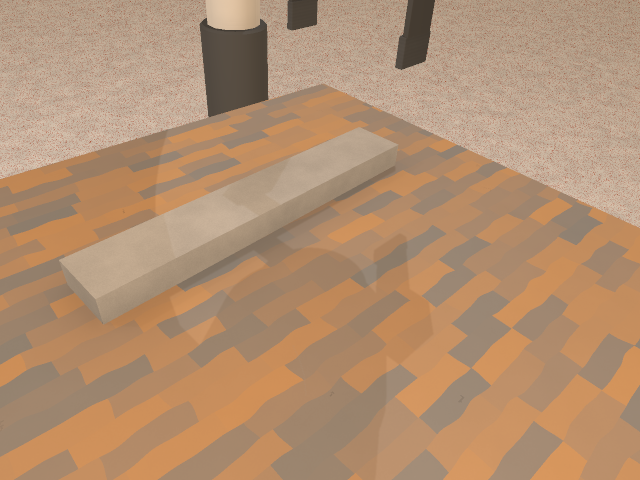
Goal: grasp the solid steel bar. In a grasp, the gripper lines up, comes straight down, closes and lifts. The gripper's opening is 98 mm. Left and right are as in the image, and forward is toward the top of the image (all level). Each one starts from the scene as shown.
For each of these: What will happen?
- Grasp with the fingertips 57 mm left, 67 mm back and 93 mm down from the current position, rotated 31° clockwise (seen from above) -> It slips out of the fingers as they lift.
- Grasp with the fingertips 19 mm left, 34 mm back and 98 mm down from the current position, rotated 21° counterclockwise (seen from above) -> It swings in the fingers, since they grip too far from its center of mass.
